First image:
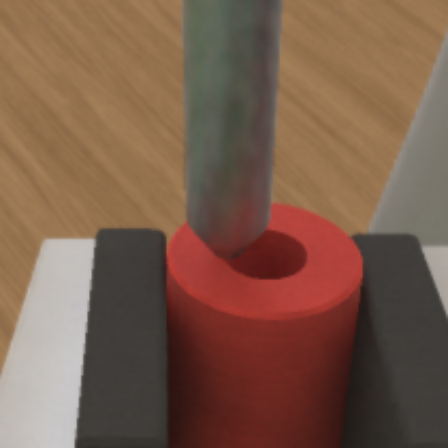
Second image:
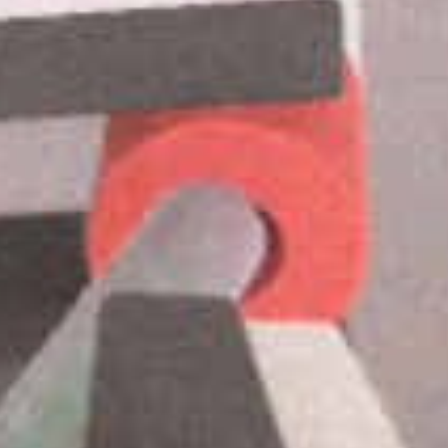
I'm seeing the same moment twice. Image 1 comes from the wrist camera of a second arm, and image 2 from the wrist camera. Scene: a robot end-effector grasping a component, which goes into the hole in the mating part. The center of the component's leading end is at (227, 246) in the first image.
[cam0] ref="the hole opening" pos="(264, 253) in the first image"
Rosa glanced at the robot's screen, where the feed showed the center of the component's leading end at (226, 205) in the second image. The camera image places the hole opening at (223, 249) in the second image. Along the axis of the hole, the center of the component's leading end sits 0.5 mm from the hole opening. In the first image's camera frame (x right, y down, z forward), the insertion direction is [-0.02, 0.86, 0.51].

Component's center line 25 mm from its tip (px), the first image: (231, 26)
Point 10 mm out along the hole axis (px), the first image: (272, 156)
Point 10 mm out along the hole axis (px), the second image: (218, 328)
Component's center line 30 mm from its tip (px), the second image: (63, 436)
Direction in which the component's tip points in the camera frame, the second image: [0.44, -0.36, 0.82]
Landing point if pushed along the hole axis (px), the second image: (226, 201)
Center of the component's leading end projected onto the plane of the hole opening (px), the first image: (227, 251)
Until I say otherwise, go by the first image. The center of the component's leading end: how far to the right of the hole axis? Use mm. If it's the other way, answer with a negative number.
-3
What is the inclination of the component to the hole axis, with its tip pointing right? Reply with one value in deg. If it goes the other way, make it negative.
1
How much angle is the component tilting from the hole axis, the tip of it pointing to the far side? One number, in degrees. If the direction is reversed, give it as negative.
14
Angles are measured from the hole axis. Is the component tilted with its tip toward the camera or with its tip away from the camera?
It's tilted 14° with its tip away from the camera.
